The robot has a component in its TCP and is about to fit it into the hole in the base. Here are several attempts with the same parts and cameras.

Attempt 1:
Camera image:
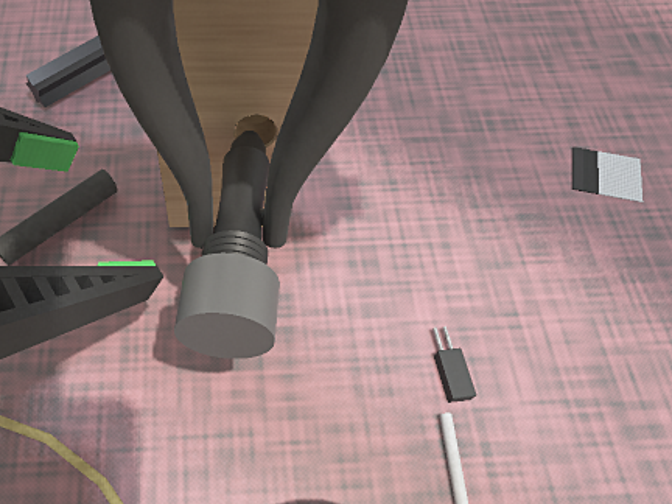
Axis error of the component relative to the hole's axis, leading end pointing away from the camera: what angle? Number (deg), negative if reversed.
1
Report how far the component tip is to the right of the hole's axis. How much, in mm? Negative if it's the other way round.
-1.7
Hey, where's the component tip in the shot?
(249, 138)
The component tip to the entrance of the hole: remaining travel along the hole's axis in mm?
0.5 mm

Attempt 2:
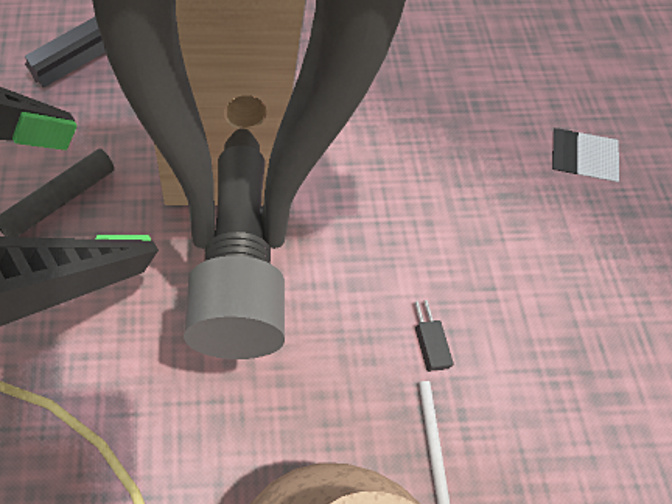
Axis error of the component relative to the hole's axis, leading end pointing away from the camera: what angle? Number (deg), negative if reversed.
1
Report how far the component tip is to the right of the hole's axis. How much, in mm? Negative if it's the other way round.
-1.1
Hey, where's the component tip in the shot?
(242, 136)
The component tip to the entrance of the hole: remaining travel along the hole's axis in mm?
12.4 mm

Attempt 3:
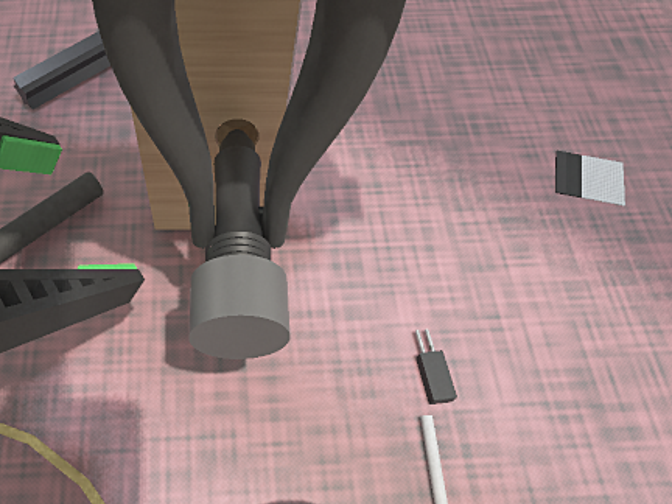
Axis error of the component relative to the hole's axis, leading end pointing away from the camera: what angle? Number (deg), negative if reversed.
0
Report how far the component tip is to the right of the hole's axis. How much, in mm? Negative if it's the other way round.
0.0
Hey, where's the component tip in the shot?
(236, 137)
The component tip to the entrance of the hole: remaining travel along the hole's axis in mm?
0.2 mm

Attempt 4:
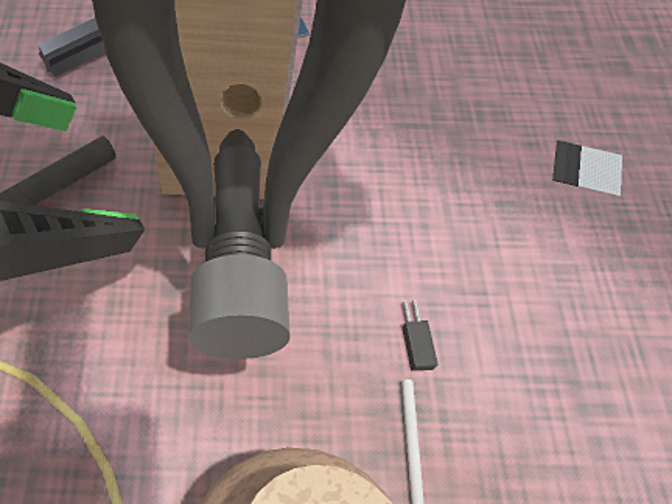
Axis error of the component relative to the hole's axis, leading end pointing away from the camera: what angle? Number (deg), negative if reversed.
0
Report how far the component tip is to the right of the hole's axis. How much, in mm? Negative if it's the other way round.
-0.4
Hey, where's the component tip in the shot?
(236, 137)
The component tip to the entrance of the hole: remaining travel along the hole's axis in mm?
17.6 mm

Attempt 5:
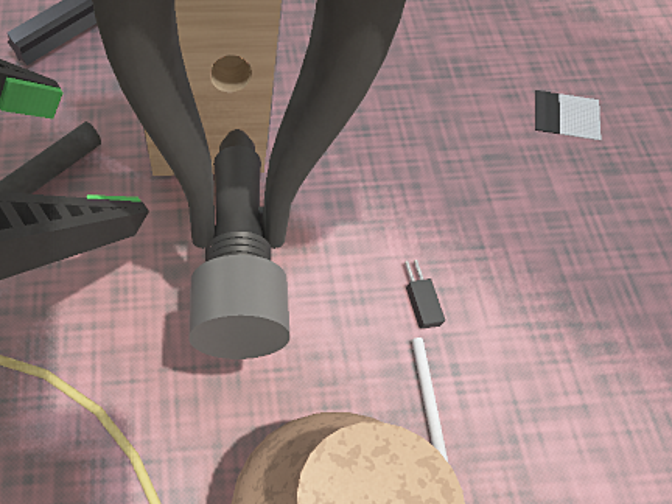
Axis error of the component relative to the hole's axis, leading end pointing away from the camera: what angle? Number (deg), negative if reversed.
2
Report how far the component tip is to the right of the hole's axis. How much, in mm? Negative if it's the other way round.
0.8
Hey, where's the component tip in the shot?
(236, 137)
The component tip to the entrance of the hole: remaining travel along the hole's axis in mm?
24.5 mm

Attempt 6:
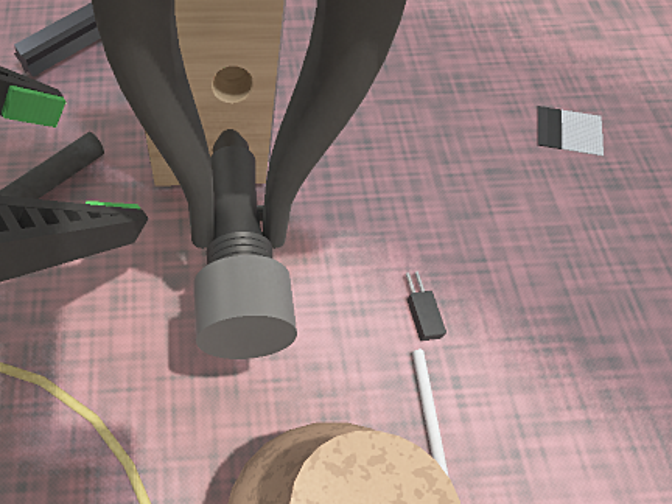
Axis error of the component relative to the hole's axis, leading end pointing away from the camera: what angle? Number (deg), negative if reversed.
0
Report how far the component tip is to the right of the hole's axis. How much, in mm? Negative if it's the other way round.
-1.5
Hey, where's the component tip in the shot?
(229, 137)
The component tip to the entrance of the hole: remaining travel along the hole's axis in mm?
22.1 mm
